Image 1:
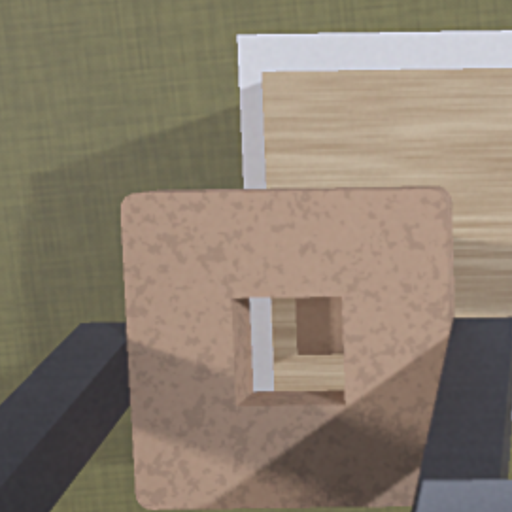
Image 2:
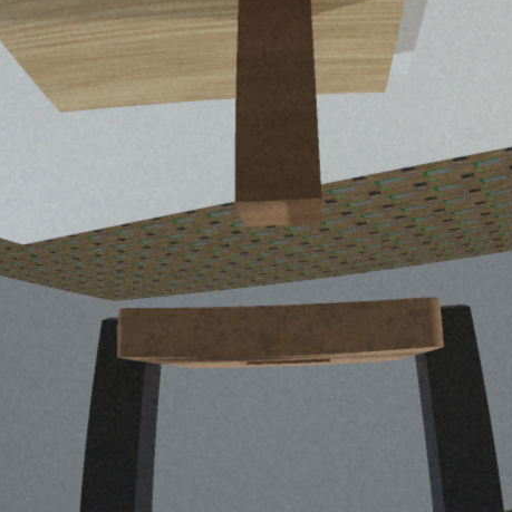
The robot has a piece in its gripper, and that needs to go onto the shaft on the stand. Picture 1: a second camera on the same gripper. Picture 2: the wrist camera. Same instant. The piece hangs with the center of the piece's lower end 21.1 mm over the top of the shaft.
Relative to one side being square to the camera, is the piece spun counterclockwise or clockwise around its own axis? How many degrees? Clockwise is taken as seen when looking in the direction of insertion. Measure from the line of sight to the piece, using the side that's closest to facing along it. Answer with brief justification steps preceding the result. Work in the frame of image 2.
Across its leading end, its midline runs from (158, 325) to (414, 315)
Square to the camera, that would run from (156, 324) to (412, 316)
So it's rolled about 3° counterclockwise
Final answer: Counterclockwise, 3 degrees
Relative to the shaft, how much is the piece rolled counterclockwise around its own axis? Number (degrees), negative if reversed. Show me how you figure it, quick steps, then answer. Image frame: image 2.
Across its leading end, its midline runs from (158, 325) to (414, 315)
Matched to the shaft, that would run from (158, 325) to (414, 315)
So it's rolled about 0°
Final answer: 0
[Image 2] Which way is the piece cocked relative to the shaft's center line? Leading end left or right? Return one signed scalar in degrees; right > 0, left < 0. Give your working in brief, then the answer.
Leading end at (284, 323)
10 mm back along its center line: (286, 377)
If it were straight, that would be at (286, 377)
The difference has a component of 0.0 px right
At about 5.53 px/mm, that's 0.0 / 5.53 = 0.0 mm
Its tail end leans asin(0.0 / 10) = 0° that way
Final answer: 0
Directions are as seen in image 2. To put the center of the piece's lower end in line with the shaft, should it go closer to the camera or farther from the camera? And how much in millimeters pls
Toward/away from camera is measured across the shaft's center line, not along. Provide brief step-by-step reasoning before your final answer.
Image 2: leading end at (284, 323), shaft at (280, 213)
Image 1: leading end at (303, 339), shaft at (338, 312)
Let g be the gap along the axis, d the offset away from image 2's camera, and s the offset to the right in image 2
s ≈ 0.1 mm
In image 2 it looks 20.1 mm out along the axis: 0.95 g + 0.3 d = 20.1
In image 1 it looks -0.1 mm across the axis (down is positive): -0.75 d - 0.66 s = -0.1
Solving: g = 21.1 mm, d = 0.0 mm
Final answer: 0.0 mm
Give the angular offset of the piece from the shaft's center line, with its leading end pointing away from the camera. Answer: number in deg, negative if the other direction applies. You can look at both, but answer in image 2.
0
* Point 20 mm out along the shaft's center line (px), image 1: (306, 338)
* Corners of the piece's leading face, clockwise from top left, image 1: (143, 190), (451, 185), (459, 486), (159, 489)
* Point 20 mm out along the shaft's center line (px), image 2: (284, 317)
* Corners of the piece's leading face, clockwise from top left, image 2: (113, 307), (442, 295), (395, 328), (186, 336)
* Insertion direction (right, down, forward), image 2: [-0.04, -0.94, 0.33]
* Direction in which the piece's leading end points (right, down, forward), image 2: [-0.04, -0.94, 0.33]
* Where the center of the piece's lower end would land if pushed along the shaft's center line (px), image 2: (281, 213)
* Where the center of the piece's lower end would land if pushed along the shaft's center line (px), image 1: (338, 311)
